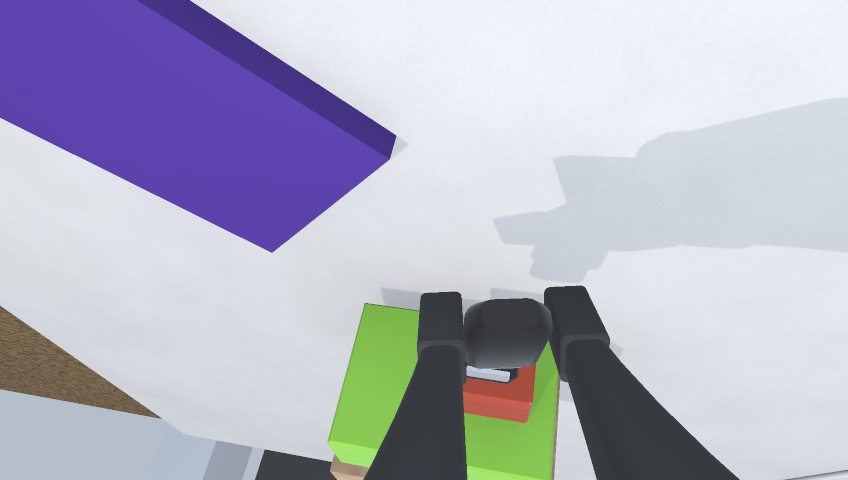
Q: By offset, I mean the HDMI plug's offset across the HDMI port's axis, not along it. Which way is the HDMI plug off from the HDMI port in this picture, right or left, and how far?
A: Right, 2.3 mm
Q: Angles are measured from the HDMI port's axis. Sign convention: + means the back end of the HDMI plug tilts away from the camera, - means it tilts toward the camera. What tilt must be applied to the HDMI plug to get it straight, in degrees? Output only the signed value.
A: +8
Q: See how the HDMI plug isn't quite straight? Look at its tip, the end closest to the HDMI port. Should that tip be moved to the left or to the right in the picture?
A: Right
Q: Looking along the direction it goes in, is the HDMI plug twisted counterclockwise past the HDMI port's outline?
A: Yes.
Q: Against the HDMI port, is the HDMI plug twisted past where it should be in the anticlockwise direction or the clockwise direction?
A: anticlockwise
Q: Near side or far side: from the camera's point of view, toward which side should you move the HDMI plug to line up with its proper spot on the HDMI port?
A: Far side
